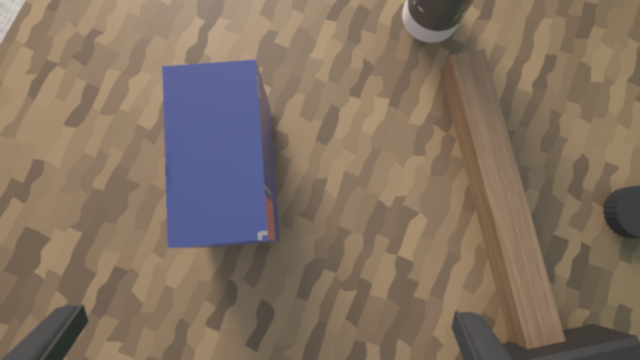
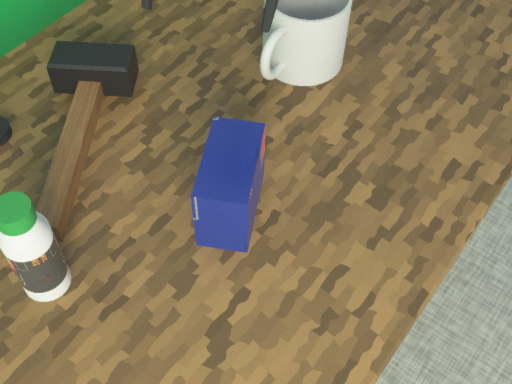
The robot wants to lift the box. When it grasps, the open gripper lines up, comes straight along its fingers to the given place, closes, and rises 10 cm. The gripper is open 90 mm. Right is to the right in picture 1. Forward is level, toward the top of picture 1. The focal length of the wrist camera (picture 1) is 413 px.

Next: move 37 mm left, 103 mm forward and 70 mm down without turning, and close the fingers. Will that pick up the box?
No

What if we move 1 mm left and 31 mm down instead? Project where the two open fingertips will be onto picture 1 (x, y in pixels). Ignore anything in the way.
(134, 297) and (416, 302)
